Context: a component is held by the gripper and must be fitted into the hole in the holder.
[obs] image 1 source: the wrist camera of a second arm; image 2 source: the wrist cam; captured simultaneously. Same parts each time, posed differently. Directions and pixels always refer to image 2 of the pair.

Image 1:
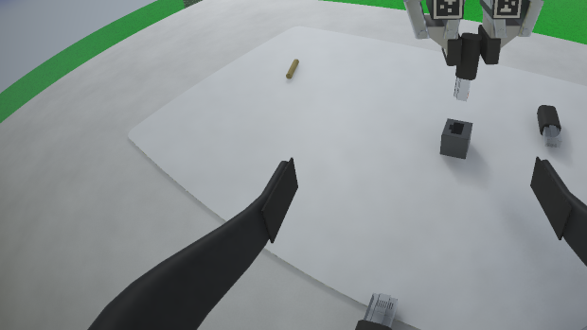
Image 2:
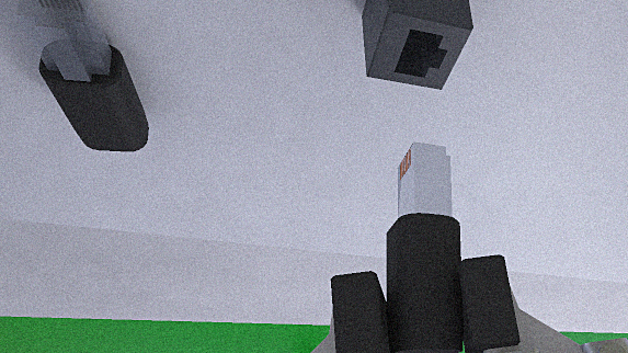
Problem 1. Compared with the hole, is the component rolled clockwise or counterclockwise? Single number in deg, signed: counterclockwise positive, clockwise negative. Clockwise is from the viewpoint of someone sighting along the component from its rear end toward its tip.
1.3
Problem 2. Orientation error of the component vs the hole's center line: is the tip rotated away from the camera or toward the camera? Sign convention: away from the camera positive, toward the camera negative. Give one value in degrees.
-7.2
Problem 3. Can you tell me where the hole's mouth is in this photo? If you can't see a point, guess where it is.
[418, 54]

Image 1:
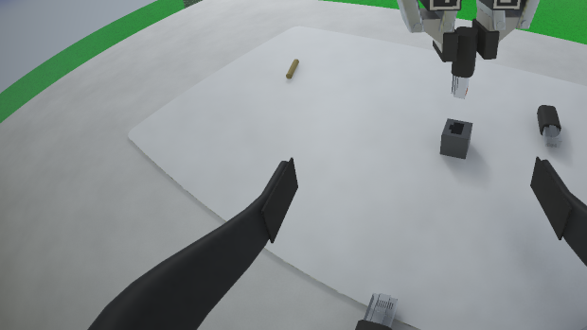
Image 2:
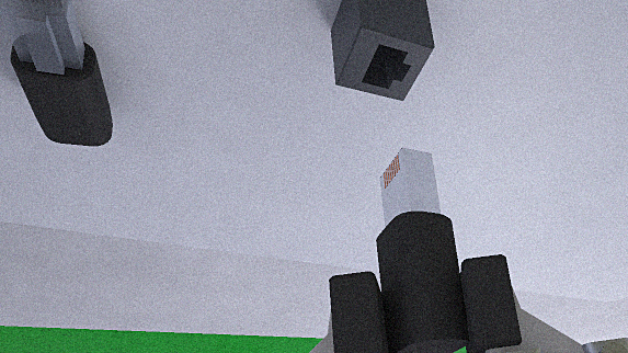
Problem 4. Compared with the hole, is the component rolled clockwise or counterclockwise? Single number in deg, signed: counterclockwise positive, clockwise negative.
-1.2
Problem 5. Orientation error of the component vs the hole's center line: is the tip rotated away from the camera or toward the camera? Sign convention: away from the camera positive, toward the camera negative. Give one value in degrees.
-2.1
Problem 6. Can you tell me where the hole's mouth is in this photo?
[384, 67]

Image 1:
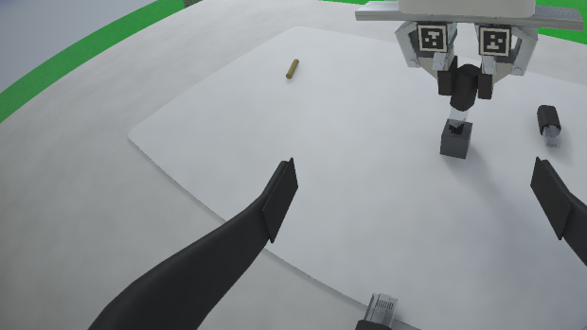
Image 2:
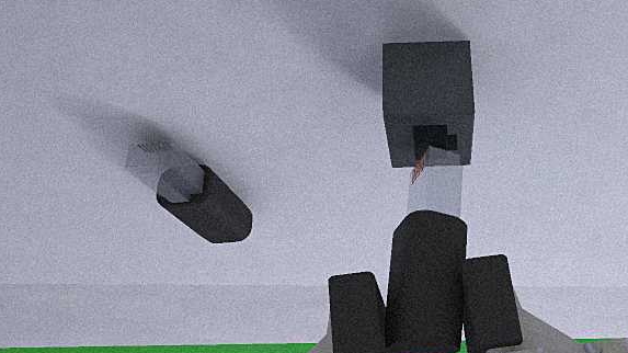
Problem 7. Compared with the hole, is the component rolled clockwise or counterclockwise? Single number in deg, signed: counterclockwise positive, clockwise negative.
-23.1
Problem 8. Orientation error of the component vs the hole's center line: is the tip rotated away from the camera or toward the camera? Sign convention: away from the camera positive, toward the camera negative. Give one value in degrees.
-0.1
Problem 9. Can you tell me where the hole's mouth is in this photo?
[430, 143]

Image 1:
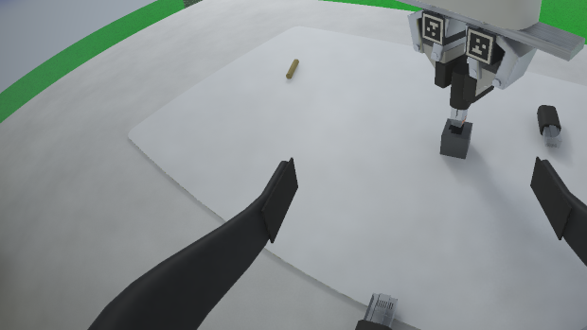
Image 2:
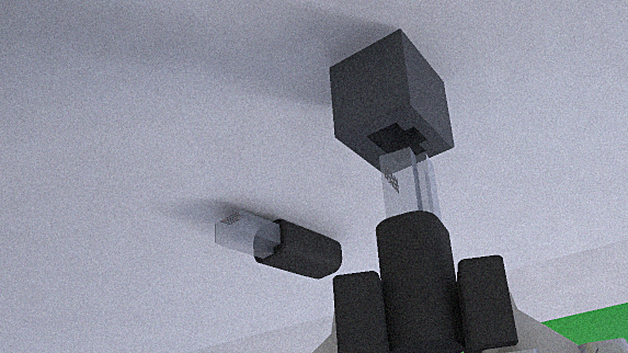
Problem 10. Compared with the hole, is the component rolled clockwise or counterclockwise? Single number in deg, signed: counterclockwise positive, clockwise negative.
-10.4
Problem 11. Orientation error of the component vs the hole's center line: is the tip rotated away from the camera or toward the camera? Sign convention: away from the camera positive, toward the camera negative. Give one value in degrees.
0.0
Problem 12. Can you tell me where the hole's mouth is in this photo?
[397, 143]

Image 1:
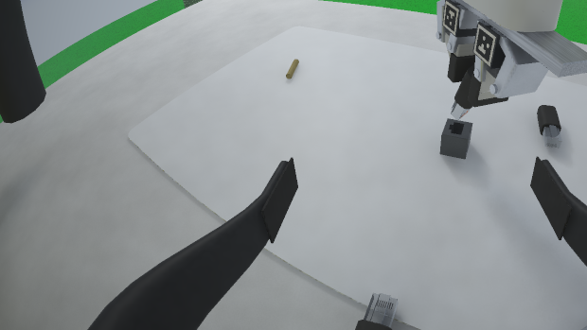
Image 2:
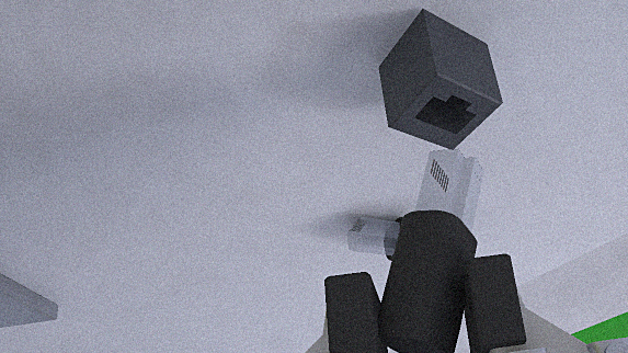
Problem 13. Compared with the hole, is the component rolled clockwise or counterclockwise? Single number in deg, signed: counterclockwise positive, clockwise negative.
-26.6
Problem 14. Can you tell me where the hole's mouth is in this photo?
[445, 116]
